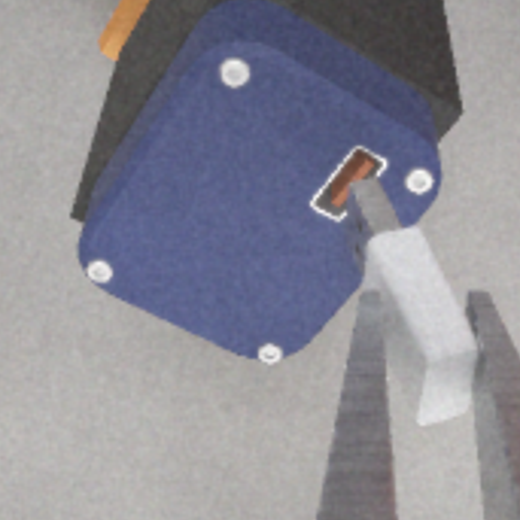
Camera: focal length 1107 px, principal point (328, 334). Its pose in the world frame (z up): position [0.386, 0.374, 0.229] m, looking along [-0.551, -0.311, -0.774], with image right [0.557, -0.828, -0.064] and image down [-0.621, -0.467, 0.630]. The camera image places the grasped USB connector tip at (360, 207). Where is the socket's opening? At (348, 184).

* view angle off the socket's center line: 34 degrees
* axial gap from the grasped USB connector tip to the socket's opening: 9.9 mm
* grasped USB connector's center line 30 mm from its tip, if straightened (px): (365, 344)
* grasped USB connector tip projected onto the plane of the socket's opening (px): (358, 170)

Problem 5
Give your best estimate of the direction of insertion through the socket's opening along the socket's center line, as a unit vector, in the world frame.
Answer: [0.00, 0.08, -1.00]

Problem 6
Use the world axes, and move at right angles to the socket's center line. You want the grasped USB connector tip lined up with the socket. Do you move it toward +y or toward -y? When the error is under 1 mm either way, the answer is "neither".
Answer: neither

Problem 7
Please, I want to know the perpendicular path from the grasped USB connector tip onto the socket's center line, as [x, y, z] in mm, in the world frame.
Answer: [-3.0, -0.1, 0.0]

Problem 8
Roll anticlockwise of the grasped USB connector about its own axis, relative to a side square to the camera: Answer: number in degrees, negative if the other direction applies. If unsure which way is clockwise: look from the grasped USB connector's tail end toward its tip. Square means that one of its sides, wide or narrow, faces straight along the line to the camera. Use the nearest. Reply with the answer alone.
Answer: -21

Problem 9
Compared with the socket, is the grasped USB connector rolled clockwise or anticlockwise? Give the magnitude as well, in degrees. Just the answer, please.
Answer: anticlockwise, 34 degrees

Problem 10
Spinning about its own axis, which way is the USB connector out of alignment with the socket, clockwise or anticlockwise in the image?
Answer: It's out anticlockwise.

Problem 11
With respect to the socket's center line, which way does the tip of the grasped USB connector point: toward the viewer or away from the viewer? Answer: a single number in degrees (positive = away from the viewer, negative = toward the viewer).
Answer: -13

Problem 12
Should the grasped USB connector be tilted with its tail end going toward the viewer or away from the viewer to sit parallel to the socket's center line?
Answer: toward

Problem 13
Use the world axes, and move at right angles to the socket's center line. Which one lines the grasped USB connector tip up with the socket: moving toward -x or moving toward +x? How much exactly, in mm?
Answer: -x, 3.0 mm

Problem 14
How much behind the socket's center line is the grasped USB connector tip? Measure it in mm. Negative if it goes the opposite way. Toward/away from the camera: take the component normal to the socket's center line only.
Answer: -2.5

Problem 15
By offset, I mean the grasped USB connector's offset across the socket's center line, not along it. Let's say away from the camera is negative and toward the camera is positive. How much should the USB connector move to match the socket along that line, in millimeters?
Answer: -2.5 mm
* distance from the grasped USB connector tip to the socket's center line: 3.0 mm
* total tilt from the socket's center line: 22 degrees
